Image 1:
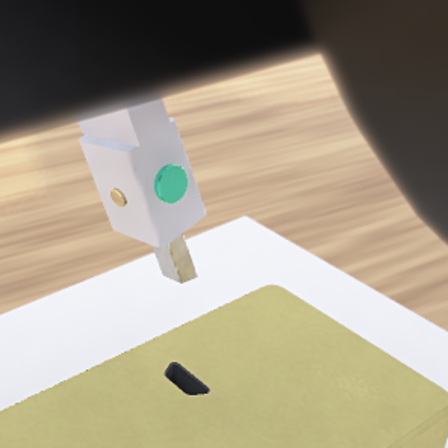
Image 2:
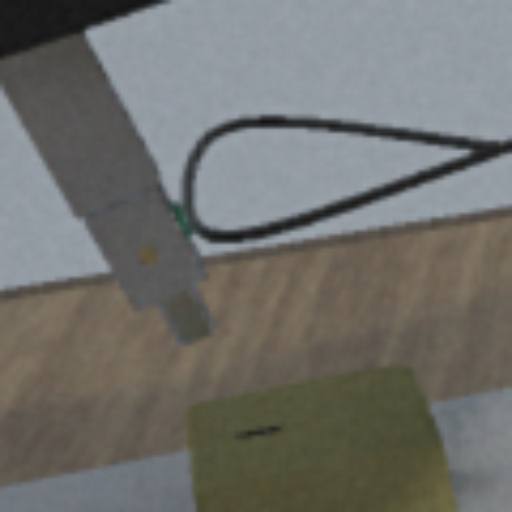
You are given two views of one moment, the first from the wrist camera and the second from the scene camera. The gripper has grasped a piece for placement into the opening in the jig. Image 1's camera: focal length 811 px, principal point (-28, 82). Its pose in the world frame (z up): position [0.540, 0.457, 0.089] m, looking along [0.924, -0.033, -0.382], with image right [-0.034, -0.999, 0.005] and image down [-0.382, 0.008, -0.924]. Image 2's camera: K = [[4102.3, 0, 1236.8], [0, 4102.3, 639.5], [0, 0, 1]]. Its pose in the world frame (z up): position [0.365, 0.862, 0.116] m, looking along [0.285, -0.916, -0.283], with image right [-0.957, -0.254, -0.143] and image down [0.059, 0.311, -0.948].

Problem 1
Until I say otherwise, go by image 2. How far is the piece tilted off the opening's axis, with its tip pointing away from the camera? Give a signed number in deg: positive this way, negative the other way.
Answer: +17
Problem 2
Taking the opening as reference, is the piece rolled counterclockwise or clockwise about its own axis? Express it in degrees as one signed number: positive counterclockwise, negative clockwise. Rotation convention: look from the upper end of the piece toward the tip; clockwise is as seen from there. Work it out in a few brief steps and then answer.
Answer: Across its tip, its midline runs from (178, 346) to (218, 327)
Matched to the opening, that would run from (178, 346) to (218, 327)
So it's rolled about 0°
Final answer: 0
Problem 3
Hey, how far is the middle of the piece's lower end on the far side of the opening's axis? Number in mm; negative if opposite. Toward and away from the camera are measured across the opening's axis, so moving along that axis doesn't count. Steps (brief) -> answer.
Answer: Image 2: tip at (198, 337), opening at (258, 432)
Image 1: tip at (177, 275), opening at (184, 380)
Let g be the gap along the axis, d the offset away from image 2's camera, and s the offset to the right in image 2
s ≈ -4.5 mm
In image 2 it looks 12.7 mm out along the axis: 0.98 g + 0.2 d = 12.7
In image 1 it looks -2.5 mm across the axis (right is positive): 0.63 d + 0.78 s = -2.5
Solving: g = 12.6 mm, d = 1.6 mm
Final answer: +1.6
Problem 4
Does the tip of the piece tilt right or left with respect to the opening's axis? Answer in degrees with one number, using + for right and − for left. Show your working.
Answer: Tip at (198, 337)
30 mm back along its center line: (82, 131)
If it were straight, that would be at (144, 92)
The difference has a component of 67.5 px left
At about 8.73 px/mm, that's 67.5 / 8.73 = 7.7 mm
Its upper end leans asin(7.7 / 30) = 15° that way, so its tip points right
Final answer: +15
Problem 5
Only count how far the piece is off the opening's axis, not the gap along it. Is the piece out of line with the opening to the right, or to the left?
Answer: left
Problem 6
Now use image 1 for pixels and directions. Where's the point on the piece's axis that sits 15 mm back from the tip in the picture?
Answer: (141, 174)
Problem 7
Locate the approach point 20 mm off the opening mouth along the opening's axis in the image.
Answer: (202, 247)
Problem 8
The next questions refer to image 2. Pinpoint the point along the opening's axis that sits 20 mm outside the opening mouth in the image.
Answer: (223, 272)
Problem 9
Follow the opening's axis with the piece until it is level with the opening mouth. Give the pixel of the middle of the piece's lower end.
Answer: (220, 437)
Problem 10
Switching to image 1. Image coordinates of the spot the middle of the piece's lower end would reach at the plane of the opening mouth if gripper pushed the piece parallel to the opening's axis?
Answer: (168, 354)
